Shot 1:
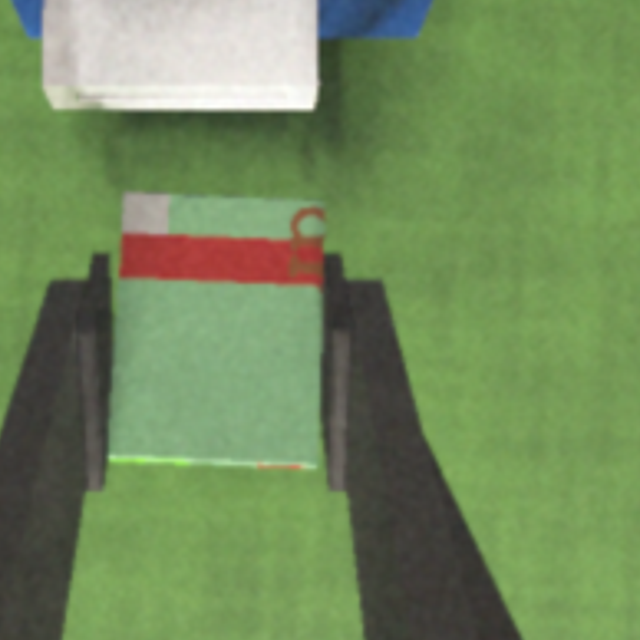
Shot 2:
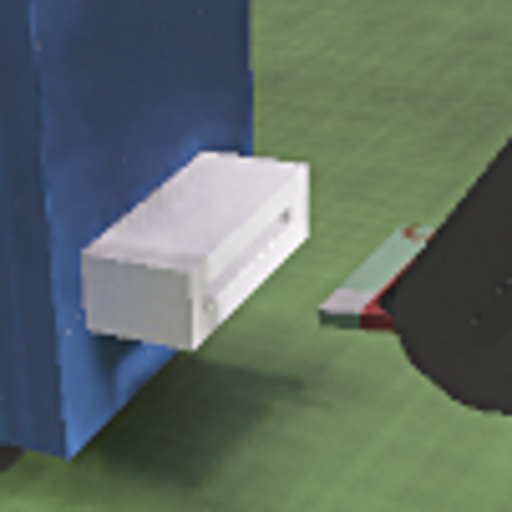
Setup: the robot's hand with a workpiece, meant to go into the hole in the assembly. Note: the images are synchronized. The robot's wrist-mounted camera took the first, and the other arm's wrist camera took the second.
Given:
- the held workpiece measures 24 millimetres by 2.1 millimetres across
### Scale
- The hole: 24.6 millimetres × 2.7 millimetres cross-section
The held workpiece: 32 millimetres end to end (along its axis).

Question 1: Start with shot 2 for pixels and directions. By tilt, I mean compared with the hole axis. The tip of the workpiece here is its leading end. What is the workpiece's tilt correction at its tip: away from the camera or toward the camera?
The tip needs 5° toward the camera.

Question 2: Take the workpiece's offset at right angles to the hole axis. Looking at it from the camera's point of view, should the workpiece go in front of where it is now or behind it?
front

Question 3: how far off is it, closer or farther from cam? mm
farther, 6 mm

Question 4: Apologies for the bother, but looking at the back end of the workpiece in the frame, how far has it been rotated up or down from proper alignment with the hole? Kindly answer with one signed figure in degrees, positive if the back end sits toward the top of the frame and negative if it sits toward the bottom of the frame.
+5°

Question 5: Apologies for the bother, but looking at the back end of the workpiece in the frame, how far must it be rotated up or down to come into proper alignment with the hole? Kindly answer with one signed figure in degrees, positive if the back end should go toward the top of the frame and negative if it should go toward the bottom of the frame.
-5°

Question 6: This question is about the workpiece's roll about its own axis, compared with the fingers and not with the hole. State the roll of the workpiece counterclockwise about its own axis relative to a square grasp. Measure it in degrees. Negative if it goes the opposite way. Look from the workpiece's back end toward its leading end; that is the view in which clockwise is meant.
0
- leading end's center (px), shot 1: (224, 198)
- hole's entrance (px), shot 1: (181, 98)
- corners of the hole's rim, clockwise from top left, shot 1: (77, 94), (285, 94), (284, 101), (79, 101)
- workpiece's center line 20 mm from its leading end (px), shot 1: (217, 361)
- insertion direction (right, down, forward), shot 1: [0.00, -0.99, 0.11]
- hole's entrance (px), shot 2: (252, 254)
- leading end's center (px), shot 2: (361, 273)
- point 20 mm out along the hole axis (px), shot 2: (417, 281)
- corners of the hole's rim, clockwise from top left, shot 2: (205, 288), (294, 203), (294, 223), (206, 309)
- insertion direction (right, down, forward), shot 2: [-0.84, -0.21, 0.49]
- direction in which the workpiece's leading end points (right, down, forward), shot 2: [-0.80, -0.13, 0.58]
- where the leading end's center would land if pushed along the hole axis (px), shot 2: (270, 258)
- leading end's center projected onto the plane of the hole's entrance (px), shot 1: (224, 104)

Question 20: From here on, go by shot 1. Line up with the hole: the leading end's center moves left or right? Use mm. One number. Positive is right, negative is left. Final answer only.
-5

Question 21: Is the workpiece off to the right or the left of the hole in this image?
The right
